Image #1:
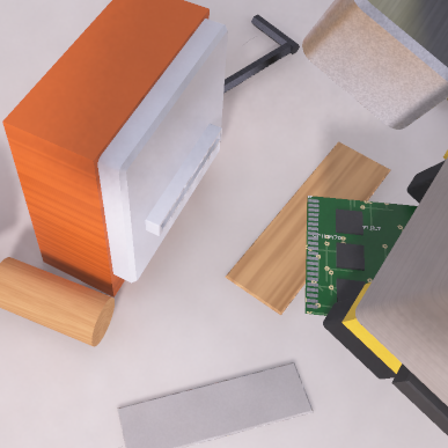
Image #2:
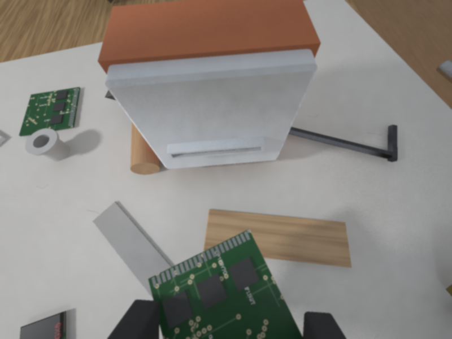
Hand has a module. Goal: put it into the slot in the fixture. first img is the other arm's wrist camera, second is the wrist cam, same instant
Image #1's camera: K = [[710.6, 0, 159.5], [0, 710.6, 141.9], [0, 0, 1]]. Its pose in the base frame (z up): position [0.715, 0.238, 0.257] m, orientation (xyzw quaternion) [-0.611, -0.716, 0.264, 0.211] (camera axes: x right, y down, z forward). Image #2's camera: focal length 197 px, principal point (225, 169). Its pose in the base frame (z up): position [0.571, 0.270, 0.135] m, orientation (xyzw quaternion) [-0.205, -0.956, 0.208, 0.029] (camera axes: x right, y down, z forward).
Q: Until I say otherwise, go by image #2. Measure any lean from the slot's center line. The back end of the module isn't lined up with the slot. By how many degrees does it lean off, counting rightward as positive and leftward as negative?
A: +20°
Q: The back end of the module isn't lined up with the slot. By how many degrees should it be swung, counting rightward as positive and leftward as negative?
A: -20°
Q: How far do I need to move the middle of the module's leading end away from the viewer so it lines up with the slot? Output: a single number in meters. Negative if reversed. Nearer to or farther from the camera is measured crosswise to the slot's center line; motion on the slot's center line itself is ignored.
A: 0.0006
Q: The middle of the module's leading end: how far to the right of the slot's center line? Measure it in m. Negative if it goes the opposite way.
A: -0.0098
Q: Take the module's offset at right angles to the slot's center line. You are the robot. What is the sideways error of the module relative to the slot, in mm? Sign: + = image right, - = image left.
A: -9.8 mm
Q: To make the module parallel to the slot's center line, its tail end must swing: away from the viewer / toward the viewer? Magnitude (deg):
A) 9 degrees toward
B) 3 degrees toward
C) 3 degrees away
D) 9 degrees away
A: C
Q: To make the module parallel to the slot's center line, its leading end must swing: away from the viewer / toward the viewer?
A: Toward
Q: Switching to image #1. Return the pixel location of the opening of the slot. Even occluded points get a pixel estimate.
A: (192, 180)
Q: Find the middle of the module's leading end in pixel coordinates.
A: (306, 251)
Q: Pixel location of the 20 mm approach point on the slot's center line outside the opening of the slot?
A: (240, 200)
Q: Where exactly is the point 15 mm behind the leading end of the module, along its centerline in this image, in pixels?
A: (350, 255)
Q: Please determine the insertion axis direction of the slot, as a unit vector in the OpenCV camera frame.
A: [-0.88, -0.36, 0.32]
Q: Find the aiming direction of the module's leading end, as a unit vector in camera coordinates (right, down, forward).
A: [-0.99, -0.09, 0.13]
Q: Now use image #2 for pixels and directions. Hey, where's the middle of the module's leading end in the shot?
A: (200, 252)
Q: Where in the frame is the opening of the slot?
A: (217, 152)
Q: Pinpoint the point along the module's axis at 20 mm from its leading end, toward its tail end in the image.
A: (219, 303)
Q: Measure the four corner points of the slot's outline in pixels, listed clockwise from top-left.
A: (170, 154), (262, 146), (261, 150), (172, 157)
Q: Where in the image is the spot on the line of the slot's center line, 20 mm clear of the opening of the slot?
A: (219, 187)
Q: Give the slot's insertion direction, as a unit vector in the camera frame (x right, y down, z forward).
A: [-0.08, -0.91, 0.41]
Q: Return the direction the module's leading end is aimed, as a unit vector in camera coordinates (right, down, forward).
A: [-0.42, -0.81, 0.40]
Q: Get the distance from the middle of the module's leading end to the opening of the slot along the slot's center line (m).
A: 0.0490
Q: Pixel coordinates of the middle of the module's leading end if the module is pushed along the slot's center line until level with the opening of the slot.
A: (198, 152)
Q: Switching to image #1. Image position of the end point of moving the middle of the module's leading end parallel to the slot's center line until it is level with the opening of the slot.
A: (180, 196)
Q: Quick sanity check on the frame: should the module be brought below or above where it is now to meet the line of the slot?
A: Above
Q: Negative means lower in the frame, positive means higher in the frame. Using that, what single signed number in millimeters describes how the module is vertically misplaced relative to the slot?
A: -7.4 mm
